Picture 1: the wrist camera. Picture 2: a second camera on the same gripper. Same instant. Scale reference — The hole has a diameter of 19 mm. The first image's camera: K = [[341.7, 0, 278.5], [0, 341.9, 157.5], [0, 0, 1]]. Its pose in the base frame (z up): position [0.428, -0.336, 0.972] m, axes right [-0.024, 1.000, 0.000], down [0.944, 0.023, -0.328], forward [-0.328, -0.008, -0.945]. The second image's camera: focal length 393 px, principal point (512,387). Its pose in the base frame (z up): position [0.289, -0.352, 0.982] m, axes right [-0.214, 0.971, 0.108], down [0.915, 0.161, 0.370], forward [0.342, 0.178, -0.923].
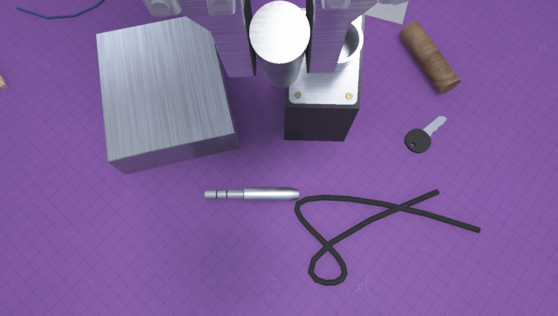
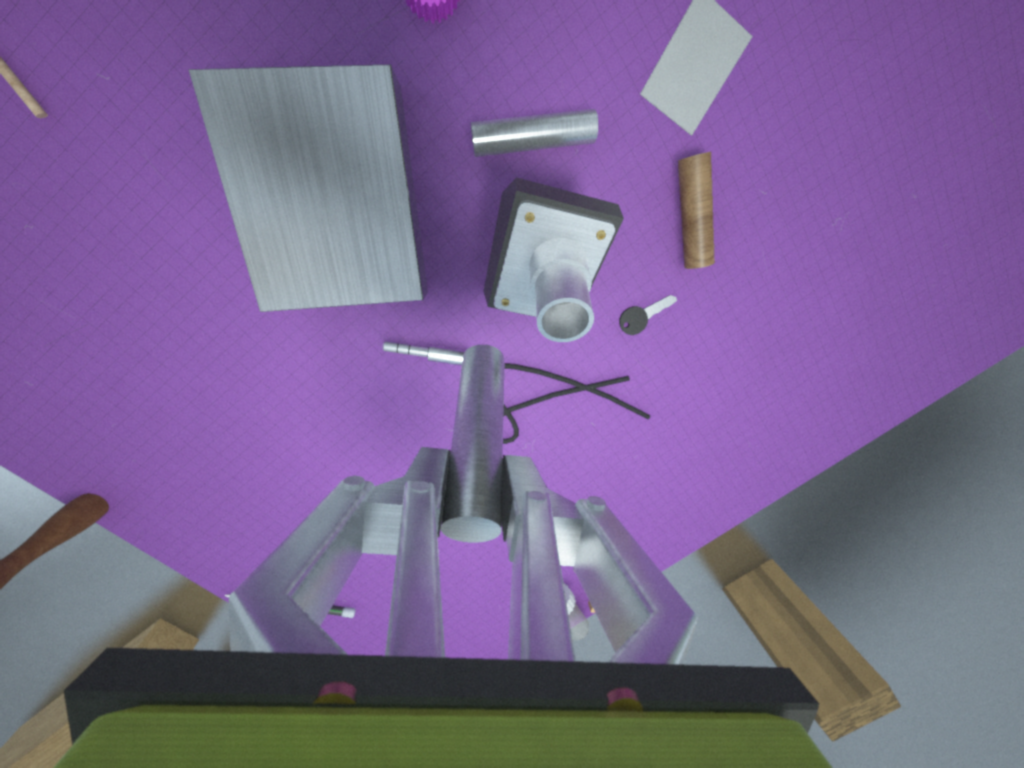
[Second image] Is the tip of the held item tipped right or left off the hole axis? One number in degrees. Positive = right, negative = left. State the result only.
-0.4

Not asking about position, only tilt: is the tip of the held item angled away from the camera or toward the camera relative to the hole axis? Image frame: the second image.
Away

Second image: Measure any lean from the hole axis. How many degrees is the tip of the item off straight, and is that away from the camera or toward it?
2.9°, away from the camera

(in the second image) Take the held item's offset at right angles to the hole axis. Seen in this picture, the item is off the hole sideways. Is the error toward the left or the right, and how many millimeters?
Toward the left, 33 mm

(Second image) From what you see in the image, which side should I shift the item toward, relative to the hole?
The right

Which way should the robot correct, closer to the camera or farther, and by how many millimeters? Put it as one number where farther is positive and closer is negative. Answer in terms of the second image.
-8 mm

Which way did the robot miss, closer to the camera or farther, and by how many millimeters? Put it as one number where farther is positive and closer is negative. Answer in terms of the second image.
+8 mm
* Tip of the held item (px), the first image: (281,70)
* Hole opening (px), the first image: (340,39)
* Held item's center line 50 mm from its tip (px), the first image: (280,47)
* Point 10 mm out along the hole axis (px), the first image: (344,35)
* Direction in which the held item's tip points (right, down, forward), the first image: [0.02, -0.11, 0.99]
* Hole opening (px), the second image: (565,321)
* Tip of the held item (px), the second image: (483,360)
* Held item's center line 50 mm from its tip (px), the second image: (475,469)
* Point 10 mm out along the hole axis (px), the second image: (567,338)
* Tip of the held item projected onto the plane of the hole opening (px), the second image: (485,338)
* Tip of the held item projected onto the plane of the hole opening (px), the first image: (281,72)
